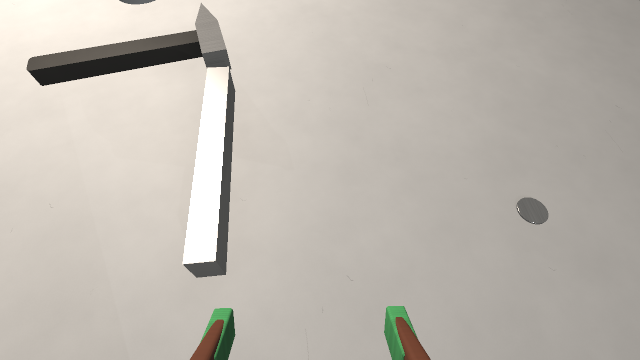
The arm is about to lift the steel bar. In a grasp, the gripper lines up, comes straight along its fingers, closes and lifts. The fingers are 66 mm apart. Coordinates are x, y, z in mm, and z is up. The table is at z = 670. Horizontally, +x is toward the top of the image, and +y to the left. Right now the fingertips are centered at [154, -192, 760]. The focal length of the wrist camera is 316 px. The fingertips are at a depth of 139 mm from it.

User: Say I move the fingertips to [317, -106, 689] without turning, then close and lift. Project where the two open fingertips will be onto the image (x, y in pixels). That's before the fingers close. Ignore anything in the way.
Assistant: [181, 138] and [255, 138]

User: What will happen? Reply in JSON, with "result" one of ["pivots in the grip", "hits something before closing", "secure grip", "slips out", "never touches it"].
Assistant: {"result": "secure grip"}

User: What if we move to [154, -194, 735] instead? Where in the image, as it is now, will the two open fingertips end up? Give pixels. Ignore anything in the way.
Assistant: [250, 330] and [380, 328]

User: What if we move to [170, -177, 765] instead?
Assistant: [204, 283] and [350, 281]

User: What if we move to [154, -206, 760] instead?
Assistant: [267, 322] and [417, 319]
